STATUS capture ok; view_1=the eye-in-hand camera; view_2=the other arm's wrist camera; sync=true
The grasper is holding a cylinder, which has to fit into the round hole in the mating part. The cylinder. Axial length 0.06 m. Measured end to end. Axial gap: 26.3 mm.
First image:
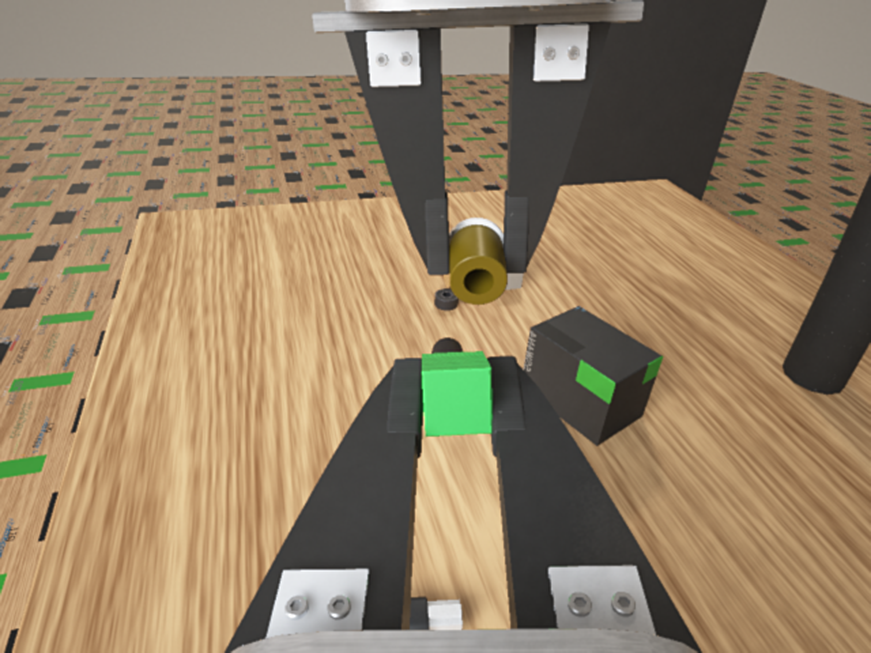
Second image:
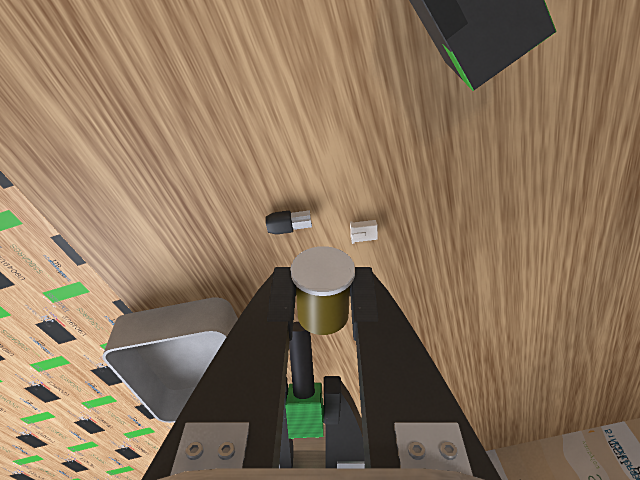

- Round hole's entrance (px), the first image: (478, 281)
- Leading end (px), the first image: (447, 352)
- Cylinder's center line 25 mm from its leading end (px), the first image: (451, 370)
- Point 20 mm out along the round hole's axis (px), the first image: (481, 311)
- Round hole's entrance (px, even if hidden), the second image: (323, 314)
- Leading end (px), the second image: (298, 326)
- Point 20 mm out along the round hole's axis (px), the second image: (323, 341)
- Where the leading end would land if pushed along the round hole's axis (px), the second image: (296, 291)
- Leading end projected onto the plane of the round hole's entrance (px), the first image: (447, 311)
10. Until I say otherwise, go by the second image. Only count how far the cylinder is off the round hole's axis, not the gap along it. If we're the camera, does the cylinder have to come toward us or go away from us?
toward us
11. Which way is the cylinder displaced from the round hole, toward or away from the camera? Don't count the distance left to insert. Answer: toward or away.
away
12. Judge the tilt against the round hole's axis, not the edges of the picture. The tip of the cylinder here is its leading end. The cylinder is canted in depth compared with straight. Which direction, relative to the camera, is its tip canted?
Away from the camera
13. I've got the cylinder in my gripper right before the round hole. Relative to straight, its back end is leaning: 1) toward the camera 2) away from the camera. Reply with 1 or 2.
1
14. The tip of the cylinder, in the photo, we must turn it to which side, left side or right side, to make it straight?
right
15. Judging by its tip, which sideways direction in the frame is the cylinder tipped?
Left
